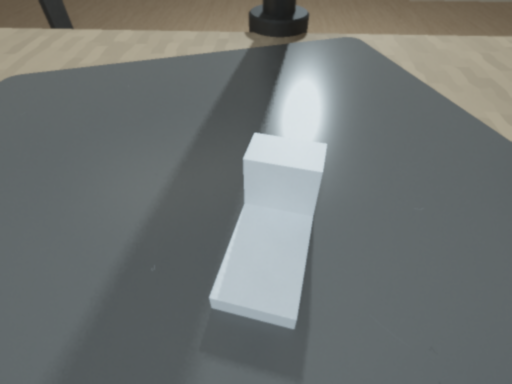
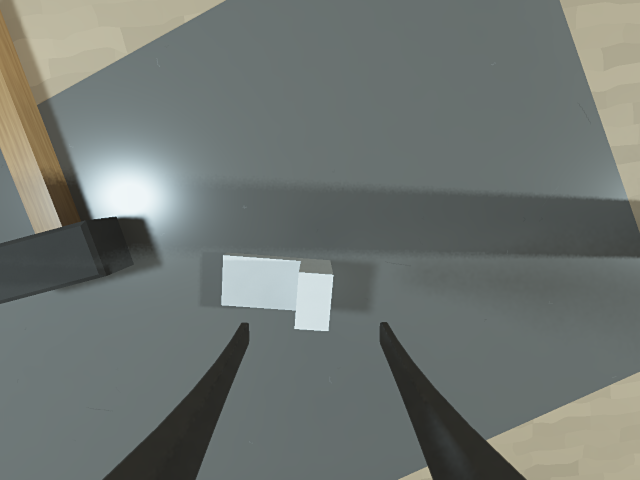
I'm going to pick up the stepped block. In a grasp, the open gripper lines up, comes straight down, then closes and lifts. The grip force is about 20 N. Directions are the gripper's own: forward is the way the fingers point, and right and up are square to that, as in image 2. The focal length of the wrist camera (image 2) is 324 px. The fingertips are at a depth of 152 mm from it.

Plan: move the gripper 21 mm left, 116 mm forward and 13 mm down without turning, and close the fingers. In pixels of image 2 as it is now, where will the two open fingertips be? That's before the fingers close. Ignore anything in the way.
(252, 286) and (326, 286)

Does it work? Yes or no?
No
